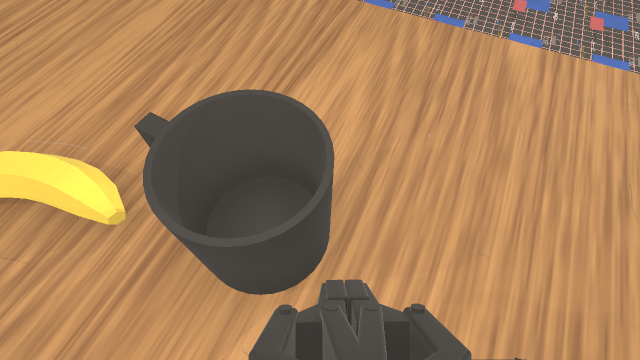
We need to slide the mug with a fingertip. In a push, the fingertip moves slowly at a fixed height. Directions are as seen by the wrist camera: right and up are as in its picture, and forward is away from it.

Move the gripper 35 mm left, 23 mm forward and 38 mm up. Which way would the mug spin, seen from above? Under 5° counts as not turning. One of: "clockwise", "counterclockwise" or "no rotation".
no rotation

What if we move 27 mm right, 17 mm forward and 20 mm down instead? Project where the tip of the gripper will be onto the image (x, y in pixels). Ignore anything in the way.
(398, 333)

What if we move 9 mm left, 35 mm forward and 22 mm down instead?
(322, 323)
